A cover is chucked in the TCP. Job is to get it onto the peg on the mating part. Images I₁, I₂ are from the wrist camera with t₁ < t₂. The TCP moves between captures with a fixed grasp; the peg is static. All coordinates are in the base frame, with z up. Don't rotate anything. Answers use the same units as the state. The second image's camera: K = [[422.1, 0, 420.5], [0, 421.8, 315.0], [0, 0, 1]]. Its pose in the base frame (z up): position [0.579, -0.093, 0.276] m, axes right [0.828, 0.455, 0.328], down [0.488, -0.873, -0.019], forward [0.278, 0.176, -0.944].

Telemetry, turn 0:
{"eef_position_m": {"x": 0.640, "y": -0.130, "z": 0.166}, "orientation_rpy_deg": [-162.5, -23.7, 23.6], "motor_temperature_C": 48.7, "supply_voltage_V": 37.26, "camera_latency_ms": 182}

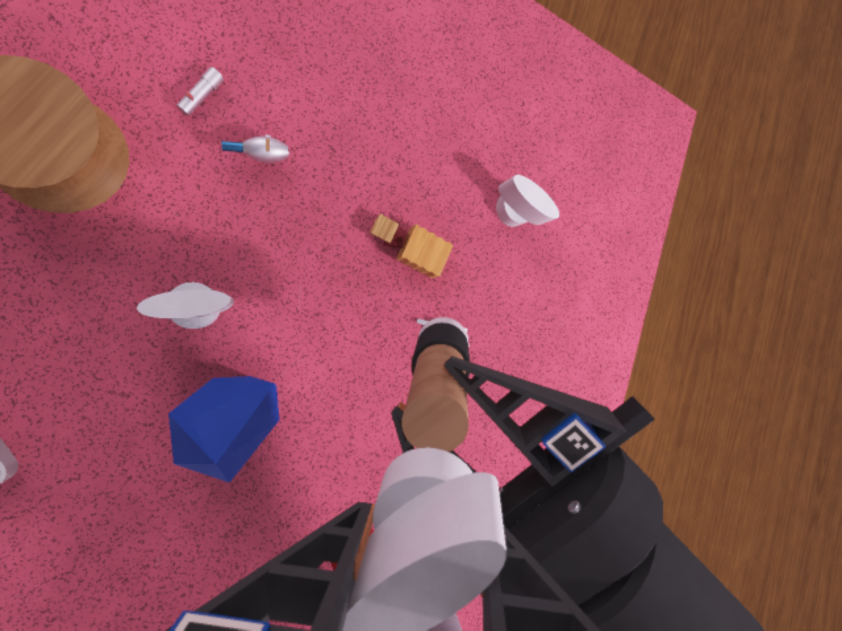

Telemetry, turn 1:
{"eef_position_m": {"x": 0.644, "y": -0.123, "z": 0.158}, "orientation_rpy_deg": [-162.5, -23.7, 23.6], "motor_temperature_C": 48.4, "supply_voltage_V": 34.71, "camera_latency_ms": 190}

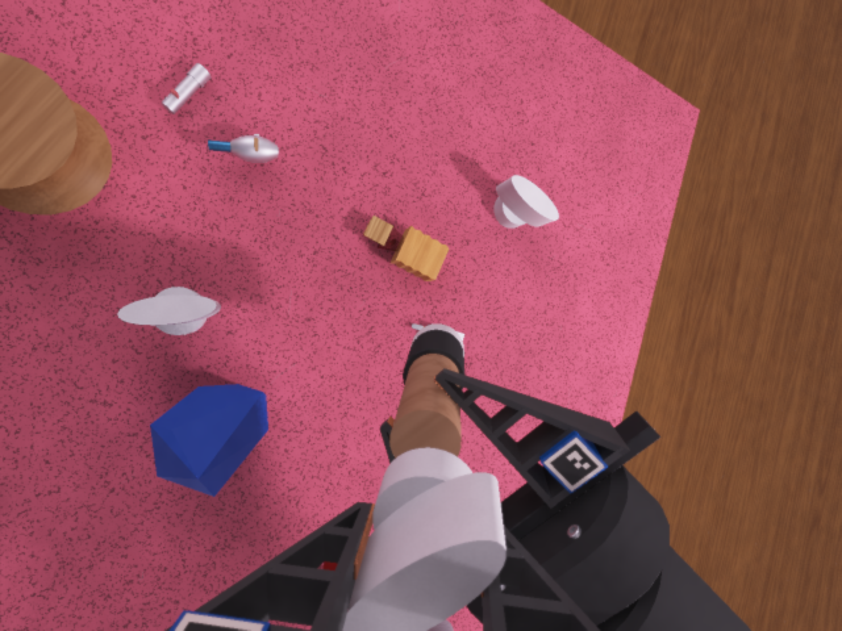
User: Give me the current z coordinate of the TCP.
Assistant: 0.158
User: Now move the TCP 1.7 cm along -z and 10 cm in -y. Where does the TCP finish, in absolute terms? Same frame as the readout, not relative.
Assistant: {"x": 0.644, "y": -0.223, "z": 0.141}
